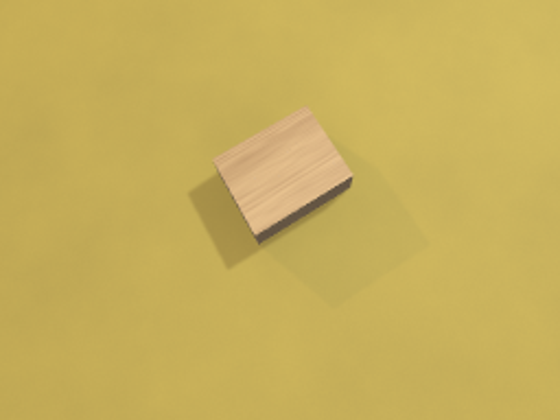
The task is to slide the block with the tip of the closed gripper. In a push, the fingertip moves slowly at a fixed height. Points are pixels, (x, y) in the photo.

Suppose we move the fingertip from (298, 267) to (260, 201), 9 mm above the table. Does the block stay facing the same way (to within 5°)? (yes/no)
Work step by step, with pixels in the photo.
In the photo, it goes mostly up.
The center of mass is at (283, 173).
The push's line passes left of the center of mass.
Pushing up, left of the center of mass, turns it clockwise.
Answer: no
